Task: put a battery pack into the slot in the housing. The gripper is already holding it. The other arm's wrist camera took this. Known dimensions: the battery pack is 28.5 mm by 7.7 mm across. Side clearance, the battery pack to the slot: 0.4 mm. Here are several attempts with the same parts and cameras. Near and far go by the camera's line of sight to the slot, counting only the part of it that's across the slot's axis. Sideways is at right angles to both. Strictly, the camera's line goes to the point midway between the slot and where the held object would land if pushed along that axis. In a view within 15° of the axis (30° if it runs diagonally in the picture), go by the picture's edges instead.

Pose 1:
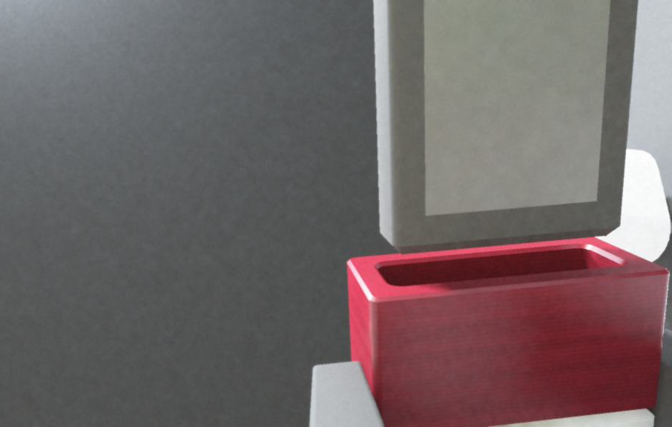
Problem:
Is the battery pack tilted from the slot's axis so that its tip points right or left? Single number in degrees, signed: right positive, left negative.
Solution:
0
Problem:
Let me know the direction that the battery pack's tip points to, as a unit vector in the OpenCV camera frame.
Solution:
[0.06, 0.97, 0.24]
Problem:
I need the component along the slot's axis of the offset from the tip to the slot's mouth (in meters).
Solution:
0.003 m

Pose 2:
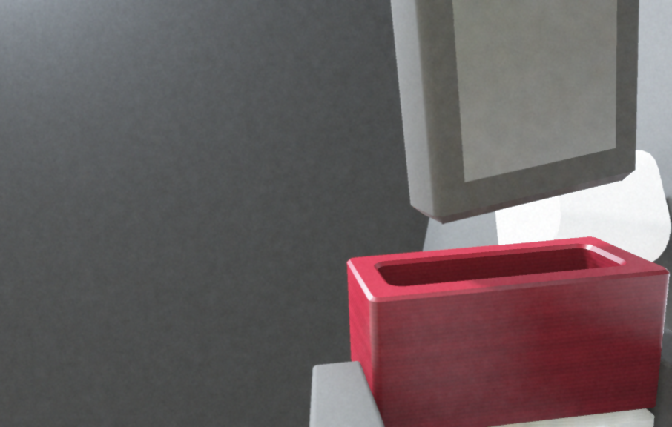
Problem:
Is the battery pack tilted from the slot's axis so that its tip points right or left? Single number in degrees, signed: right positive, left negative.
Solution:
+4
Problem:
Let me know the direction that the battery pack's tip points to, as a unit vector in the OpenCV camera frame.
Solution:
[0.15, 0.95, 0.28]
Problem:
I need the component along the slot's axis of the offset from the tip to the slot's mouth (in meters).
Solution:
0.008 m

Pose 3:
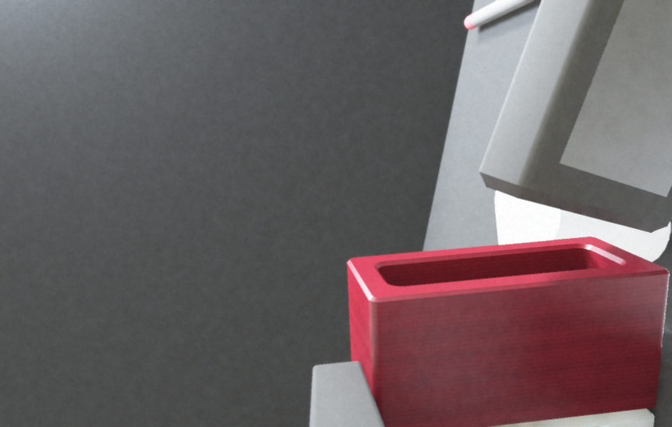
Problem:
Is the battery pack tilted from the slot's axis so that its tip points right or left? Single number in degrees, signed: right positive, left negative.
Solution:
-18
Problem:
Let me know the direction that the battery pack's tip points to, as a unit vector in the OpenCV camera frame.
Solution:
[-0.28, 0.94, 0.20]
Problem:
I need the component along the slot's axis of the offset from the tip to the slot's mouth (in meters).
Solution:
0.006 m

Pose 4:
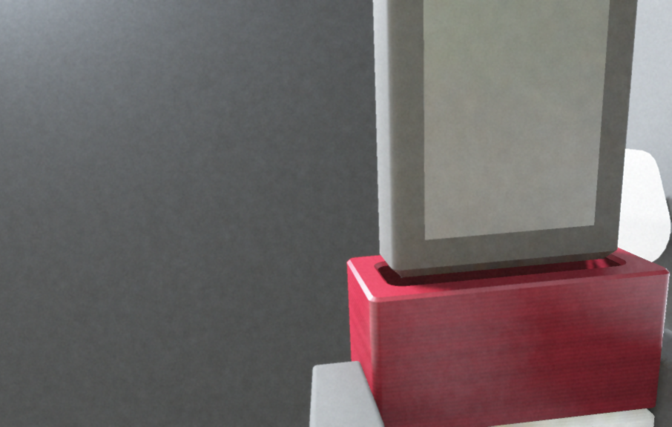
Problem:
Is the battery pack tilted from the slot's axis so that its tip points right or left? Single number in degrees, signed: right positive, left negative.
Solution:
0
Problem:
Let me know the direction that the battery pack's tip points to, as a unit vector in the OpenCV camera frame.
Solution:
[0.06, 0.97, 0.24]
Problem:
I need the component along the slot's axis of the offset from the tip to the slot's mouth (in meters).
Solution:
0.000 m

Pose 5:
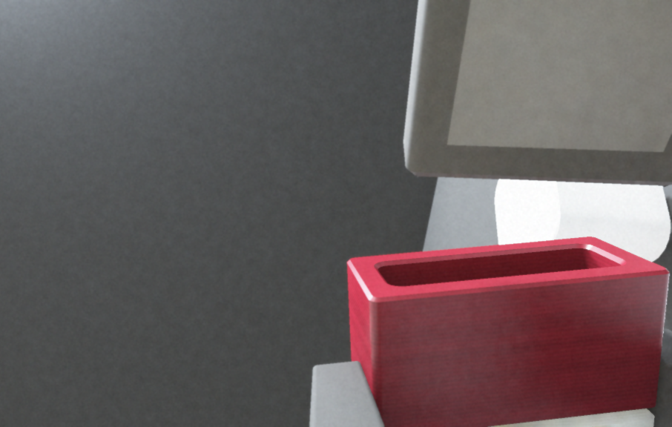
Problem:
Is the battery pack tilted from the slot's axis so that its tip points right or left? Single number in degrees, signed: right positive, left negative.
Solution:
-10
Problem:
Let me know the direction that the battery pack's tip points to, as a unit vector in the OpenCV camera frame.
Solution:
[0.03, 0.79, 0.61]
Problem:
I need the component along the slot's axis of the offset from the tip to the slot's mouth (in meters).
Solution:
0.013 m
